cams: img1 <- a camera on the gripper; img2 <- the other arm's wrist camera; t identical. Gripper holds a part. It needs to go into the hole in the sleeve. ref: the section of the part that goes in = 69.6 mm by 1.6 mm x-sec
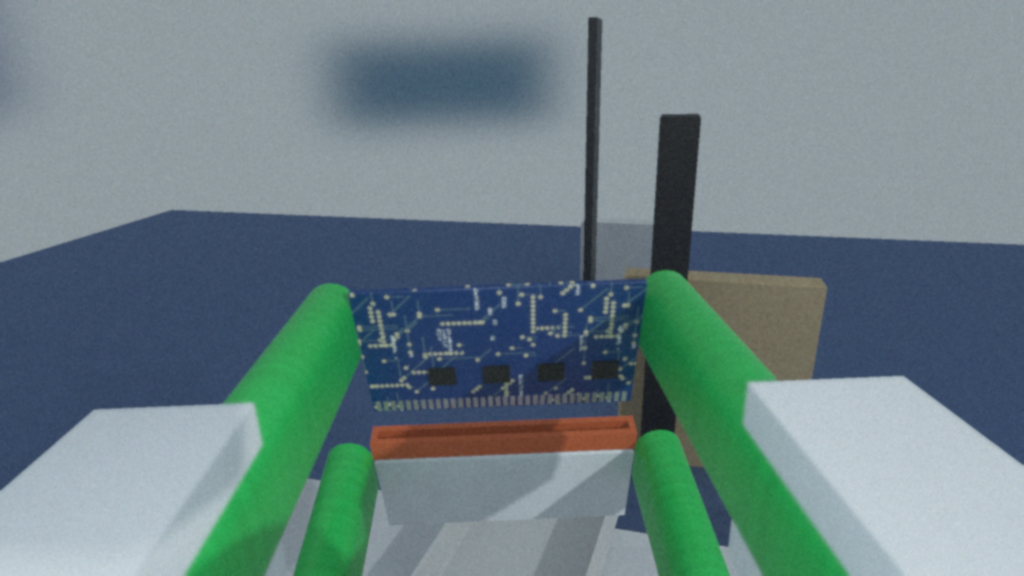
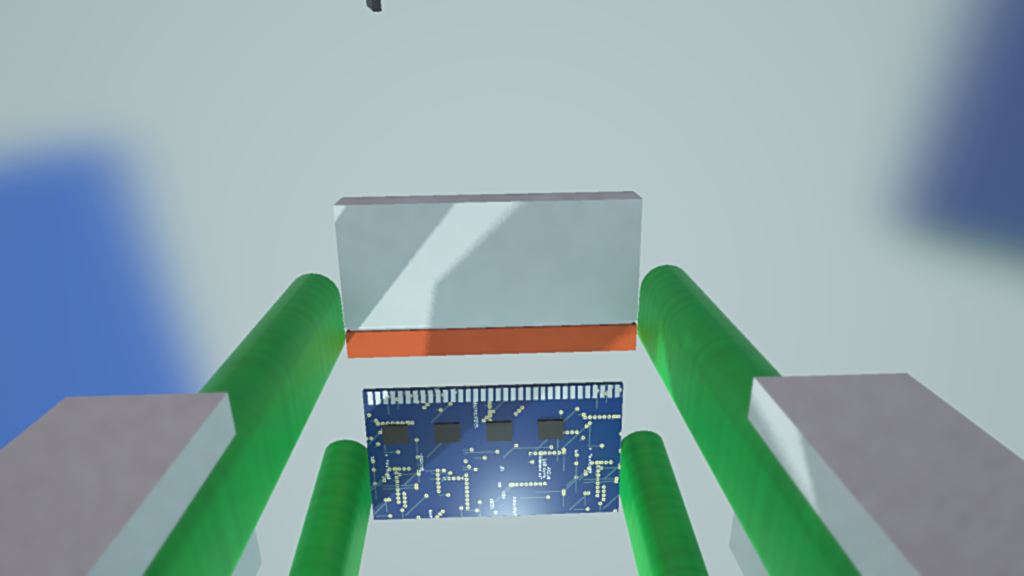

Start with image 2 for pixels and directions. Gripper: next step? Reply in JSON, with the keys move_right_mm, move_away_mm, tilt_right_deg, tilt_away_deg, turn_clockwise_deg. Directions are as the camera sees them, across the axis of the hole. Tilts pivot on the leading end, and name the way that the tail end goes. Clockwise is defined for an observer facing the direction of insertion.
{"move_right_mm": 0.0, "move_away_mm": 0.0, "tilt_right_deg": 0, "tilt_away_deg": 0, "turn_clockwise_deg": 0}
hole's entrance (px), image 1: (503, 429)
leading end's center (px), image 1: (502, 404)
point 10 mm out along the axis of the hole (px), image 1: (502, 405)
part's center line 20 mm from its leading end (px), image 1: (500, 349)
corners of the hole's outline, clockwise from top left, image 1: (379, 431), (627, 420), (629, 428), (377, 439)
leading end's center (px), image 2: (493, 385)
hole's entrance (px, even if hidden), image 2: (492, 349)
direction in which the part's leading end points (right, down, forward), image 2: [-0.02, -0.96, -0.27]
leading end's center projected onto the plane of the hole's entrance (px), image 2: (492, 349)
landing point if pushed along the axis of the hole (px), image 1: (503, 429)

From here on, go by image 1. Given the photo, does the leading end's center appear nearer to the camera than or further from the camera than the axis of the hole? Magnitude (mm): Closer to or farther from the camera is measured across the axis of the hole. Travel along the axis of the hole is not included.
0 mm

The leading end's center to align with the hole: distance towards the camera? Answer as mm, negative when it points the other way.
0
